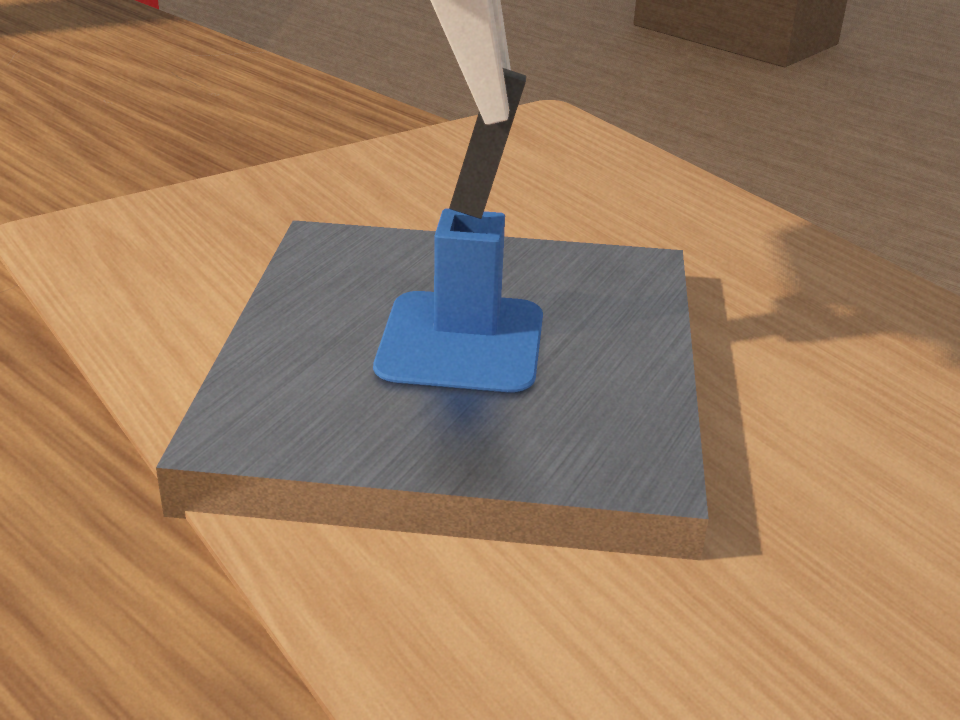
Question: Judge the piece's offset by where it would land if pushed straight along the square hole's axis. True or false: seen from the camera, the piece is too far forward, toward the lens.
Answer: True
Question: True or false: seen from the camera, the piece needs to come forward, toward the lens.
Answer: False
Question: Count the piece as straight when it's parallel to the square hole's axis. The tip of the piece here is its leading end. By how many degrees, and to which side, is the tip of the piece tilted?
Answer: 16° to the left
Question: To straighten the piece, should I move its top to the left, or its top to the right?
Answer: Top to the left
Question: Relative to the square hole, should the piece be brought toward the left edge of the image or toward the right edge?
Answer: It should be brought toward the right edge.
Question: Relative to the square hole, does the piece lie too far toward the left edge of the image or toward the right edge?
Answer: It lies too far toward the left edge.
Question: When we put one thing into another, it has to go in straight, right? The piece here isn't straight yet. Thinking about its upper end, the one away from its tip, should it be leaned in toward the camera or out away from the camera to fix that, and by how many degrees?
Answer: In toward the camera, 9 degrees.
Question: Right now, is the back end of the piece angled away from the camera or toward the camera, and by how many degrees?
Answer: Away from the camera, 9 degrees
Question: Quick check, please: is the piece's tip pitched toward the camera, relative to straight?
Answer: Yes
